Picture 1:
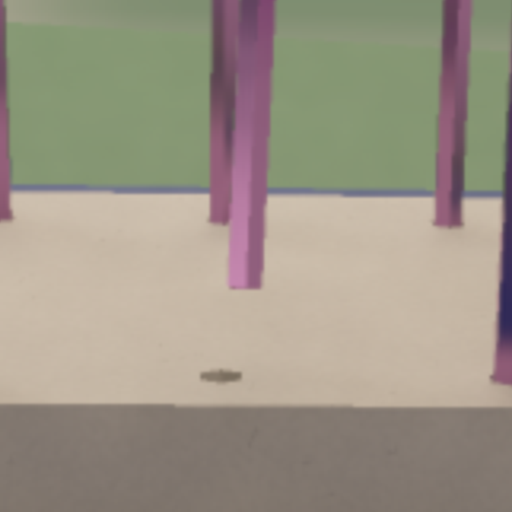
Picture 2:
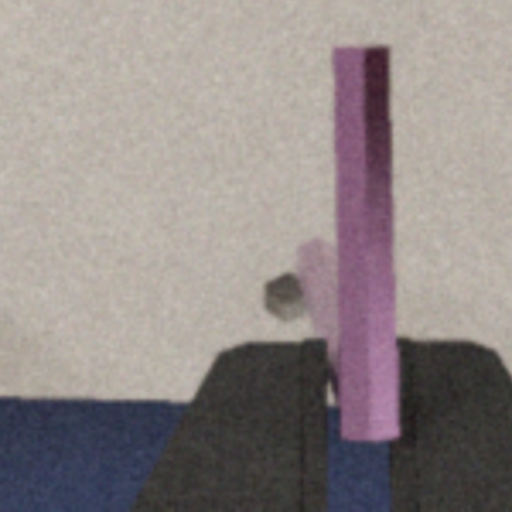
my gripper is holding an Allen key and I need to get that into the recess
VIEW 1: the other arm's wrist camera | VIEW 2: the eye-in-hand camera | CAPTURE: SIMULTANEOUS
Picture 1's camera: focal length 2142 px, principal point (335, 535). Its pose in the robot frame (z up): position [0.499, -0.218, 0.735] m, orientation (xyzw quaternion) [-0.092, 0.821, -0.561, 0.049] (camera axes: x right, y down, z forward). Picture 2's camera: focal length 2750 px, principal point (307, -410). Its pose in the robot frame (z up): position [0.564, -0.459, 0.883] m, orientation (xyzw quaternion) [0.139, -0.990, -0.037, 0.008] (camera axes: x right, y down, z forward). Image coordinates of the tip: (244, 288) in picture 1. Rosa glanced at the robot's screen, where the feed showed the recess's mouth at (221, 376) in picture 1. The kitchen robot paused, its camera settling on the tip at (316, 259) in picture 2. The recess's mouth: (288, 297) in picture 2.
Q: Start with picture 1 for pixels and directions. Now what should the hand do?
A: Swing the Allen key's rear end 2.1° left and 10.2° to the near side, pivoting on its tip. Turn it 2.3° clockwise, as seen from its rear end. Move the Allen key 2.0 mm left and 5.2 mm to the near side. Then push it straight in.
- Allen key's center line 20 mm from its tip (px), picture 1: (254, 58)
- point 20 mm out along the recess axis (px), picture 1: (222, 149)
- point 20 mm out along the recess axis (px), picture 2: (287, 394)
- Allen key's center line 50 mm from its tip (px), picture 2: (363, 387)
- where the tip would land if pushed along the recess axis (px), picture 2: (316, 231)
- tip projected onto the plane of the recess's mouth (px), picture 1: (243, 359)
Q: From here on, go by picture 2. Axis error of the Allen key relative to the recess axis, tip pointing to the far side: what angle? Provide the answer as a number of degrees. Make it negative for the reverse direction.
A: 10.1
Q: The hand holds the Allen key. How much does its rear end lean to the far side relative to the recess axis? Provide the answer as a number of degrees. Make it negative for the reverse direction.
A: -10.1
